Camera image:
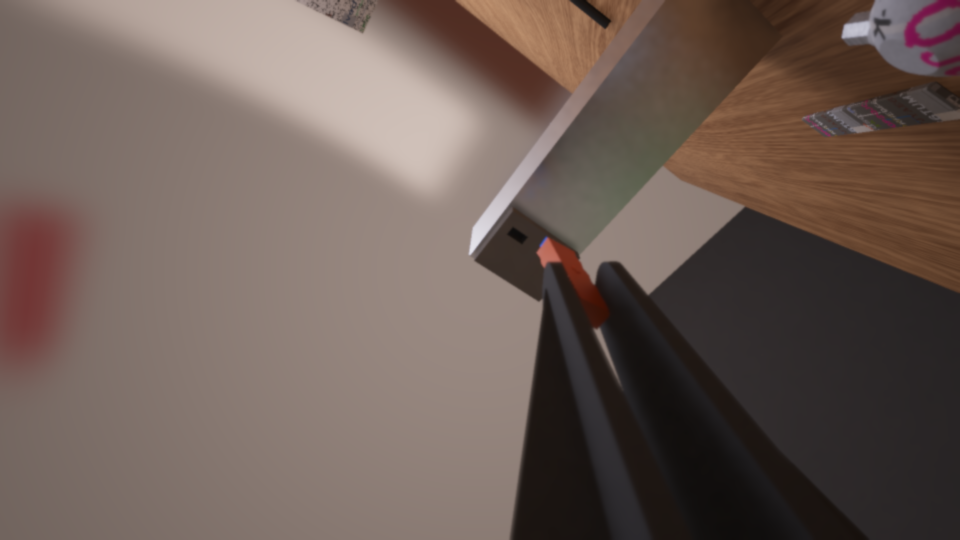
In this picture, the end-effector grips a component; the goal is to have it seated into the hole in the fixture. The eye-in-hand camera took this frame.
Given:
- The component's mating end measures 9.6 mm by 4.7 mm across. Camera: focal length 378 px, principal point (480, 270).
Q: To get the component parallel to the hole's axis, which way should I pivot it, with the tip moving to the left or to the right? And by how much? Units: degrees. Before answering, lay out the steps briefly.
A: Tip at (552, 245)
50 mm back along its center line: (588, 312)
If it were straight, that would be at (573, 312)
The difference has a component of 14.5 px to the right
At about 3.29 px/mm, that's 14.5 / 3.29 = 4.4 mm
Its rear end leans asin(4.4 / 50) = 5° that way, so its tip points to the left
So: Right, 5°
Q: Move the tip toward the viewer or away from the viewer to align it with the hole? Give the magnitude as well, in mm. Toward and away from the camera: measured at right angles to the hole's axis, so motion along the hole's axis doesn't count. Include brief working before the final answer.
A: Tip at (552, 245), hole at (517, 235)
Gap along the axis ≈ 44.7 mm
Pushed straight in, it lands at (540, 210)
Its miss has a component of 19.0 px toward the viewer
Scale that way ≈ 1.72 px/mm
Offset = 19.0 / 1.72 = 11.0 mm
So: Away, 11.0 mm
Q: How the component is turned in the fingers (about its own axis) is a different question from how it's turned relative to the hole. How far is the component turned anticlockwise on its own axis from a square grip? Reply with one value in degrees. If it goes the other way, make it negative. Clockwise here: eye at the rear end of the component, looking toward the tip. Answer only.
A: -31
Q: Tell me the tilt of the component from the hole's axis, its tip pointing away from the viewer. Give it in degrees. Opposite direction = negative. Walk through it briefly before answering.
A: Tip at (552, 245)
50 mm back along its center line: (588, 312)
If it were straight, that would be at (573, 312)
The difference has a component of 3.7 px away from the viewer
At about 2.62 px/mm, that's 3.7 / 2.62 = 1.4 mm
Its rear end leans asin(1.4 / 50) = 2° that way, so its tip points toward the viewer
So: -2
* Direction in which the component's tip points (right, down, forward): [-0.06, -0.48, 0.88]
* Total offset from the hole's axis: 18.6 mm
